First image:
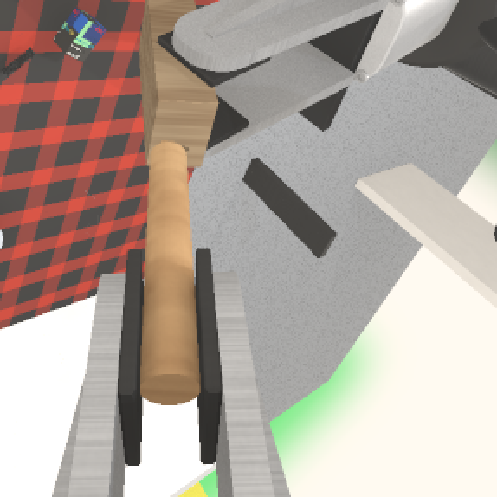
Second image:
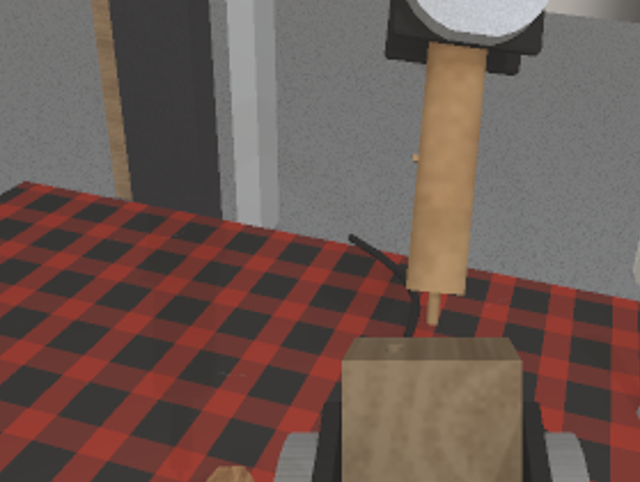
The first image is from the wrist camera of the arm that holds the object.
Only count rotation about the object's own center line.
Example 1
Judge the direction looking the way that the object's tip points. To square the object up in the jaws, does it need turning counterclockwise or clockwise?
Counterclockwise
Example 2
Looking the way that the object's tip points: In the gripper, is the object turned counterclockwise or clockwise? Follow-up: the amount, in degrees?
10 degrees clockwise
